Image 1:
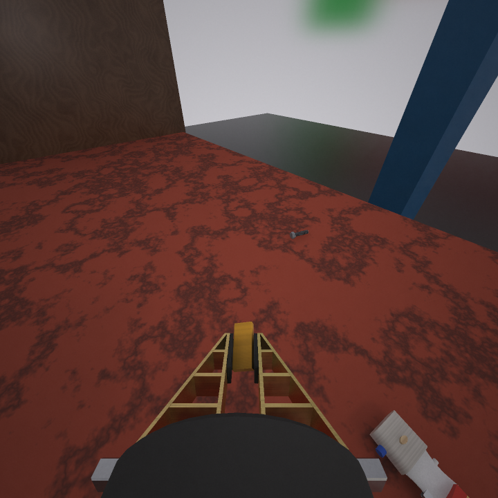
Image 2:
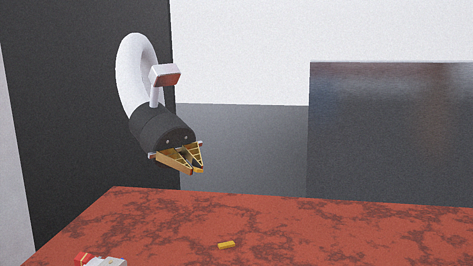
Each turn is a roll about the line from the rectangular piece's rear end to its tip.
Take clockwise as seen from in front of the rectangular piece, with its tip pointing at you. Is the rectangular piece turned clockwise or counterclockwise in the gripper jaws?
clockwise
